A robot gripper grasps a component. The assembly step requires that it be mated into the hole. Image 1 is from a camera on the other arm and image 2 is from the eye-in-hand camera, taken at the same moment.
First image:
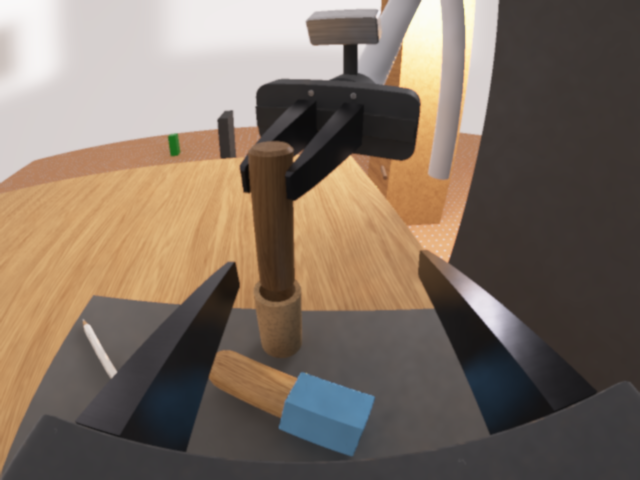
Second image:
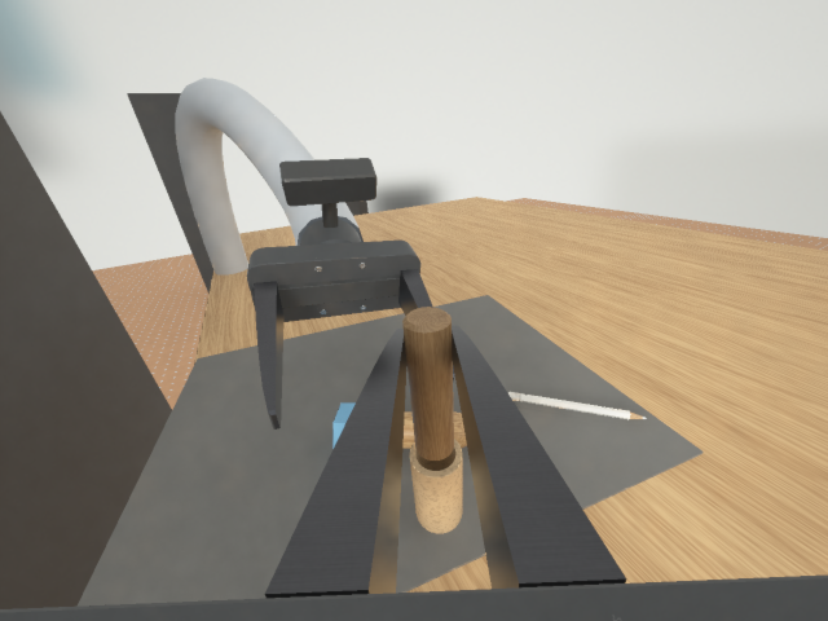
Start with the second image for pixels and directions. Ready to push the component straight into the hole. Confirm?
Yes. It's lined up and straight, so push it straight in.
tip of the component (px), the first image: (277, 281)
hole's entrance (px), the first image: (277, 289)
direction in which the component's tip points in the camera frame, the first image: [-0.03, 0.84, 0.55]
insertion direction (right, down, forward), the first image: [-0.03, 0.84, 0.55]
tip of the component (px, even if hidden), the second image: (434, 446)
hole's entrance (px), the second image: (435, 452)
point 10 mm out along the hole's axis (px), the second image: (435, 440)
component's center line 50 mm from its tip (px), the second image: (430, 377)
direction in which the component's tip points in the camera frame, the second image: [0.07, 0.89, 0.46]
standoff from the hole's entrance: 6.2 mm
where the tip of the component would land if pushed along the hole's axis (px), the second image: (435, 453)
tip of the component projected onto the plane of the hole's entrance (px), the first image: (277, 289)
